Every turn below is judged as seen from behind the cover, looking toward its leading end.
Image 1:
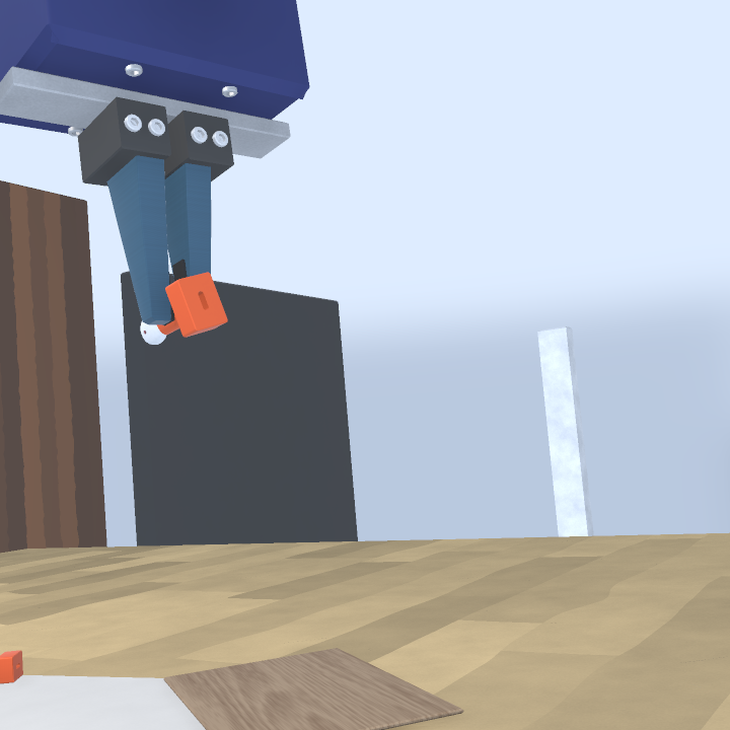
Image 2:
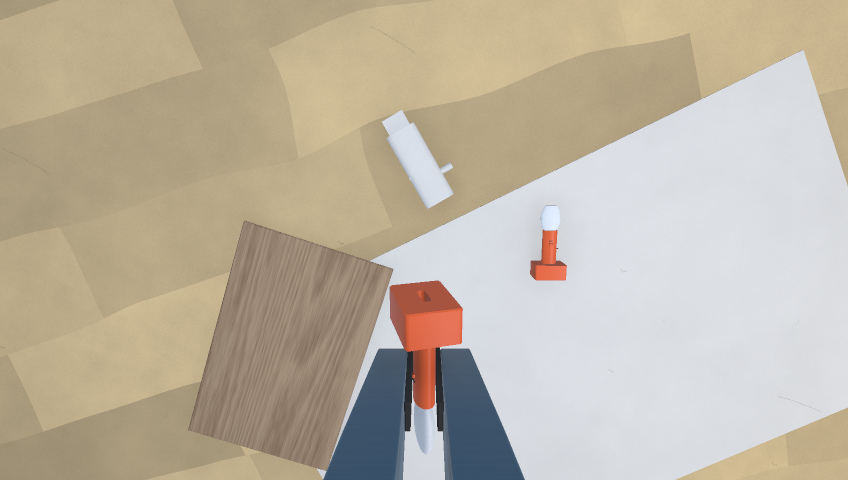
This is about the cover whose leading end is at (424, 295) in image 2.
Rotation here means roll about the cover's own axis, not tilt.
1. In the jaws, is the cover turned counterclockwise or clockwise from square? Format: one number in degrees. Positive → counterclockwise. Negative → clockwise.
-15

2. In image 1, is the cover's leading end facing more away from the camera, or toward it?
toward

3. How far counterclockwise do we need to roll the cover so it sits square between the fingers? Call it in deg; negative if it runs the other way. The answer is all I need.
15
